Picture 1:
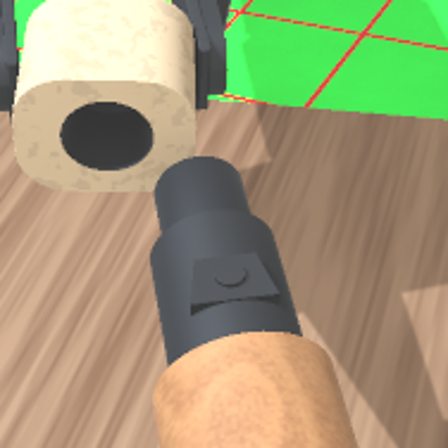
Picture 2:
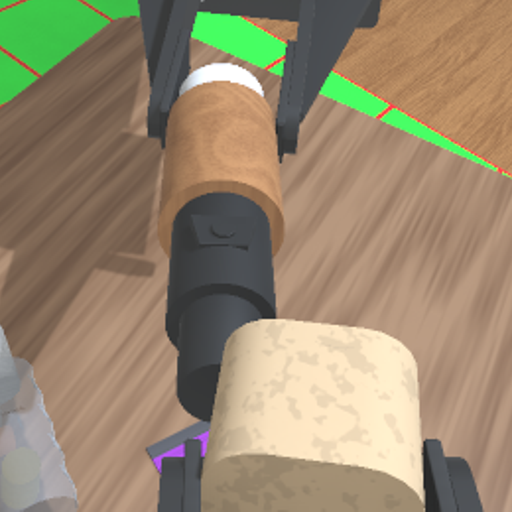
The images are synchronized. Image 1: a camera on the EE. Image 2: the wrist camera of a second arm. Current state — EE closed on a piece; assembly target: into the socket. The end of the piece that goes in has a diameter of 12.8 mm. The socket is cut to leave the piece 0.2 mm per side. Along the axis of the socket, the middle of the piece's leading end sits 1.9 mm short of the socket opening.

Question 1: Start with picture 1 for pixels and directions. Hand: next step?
Swing the piece's tail end 8 degrees left, pivoting on its leading end. Move the piece 12.9 mm left and 7.6 mm toward the camera. Then slide it straight in.

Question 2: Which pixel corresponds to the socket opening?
(107, 137)

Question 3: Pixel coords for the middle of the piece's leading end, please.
(197, 186)

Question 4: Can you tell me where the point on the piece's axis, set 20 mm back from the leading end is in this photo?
(222, 294)

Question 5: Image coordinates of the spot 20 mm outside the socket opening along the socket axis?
(100, 242)

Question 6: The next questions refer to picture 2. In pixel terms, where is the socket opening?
(315, 378)

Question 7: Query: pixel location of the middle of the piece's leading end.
(221, 394)

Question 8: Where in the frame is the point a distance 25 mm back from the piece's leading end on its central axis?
(221, 270)

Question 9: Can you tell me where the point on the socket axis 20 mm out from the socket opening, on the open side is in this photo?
(322, 272)

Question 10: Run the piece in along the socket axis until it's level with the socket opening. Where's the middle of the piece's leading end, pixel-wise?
(219, 405)

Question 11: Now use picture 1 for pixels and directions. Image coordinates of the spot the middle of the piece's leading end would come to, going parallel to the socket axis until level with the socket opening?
(197, 177)
